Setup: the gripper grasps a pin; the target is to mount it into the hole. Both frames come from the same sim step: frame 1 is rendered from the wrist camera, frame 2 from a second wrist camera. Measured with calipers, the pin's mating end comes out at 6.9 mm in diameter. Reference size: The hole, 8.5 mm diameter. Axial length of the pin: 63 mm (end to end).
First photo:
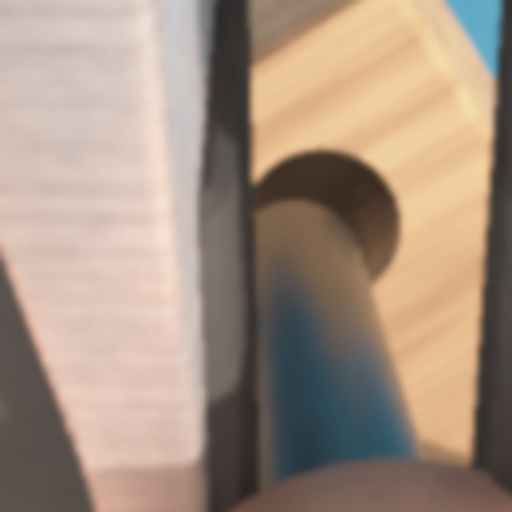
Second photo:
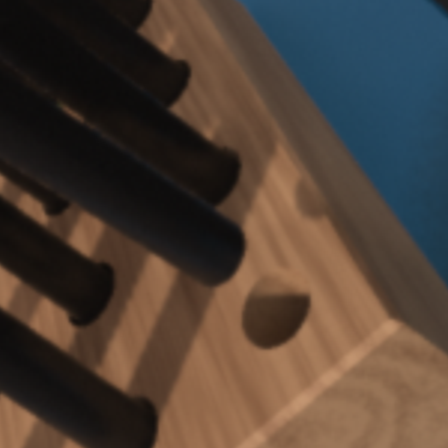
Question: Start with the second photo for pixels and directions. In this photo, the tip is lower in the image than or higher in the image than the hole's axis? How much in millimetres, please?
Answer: Higher, 0.9 mm

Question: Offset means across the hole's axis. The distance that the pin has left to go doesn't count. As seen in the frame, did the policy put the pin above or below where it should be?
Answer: Above

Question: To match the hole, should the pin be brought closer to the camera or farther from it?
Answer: Closer

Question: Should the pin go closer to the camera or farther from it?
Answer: Closer

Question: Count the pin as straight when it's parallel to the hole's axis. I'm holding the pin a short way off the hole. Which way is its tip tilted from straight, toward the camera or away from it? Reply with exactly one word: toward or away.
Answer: away

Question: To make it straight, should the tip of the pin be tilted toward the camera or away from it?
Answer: The tip should be tilted 4.1° toward the camera.

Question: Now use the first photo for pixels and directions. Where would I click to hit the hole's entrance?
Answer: (322, 226)

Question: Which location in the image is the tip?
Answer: (293, 268)

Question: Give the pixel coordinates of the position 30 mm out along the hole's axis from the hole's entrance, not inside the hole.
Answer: (305, 407)

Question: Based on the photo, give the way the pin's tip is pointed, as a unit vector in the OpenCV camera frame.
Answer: [-0.07, -0.21, 0.98]

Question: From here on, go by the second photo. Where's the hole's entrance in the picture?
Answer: (275, 307)

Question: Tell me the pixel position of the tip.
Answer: (218, 253)

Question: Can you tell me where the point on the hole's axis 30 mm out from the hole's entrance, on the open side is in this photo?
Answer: (43, 137)

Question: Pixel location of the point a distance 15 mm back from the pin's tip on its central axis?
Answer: (103, 179)

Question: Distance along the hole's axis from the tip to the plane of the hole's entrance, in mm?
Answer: 7.8 mm

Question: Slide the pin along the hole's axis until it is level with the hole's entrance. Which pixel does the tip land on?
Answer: (275, 295)

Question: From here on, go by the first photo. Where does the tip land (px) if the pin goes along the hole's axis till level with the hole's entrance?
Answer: (298, 228)

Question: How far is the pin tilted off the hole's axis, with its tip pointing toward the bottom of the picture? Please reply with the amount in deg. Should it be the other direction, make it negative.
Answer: 1.5
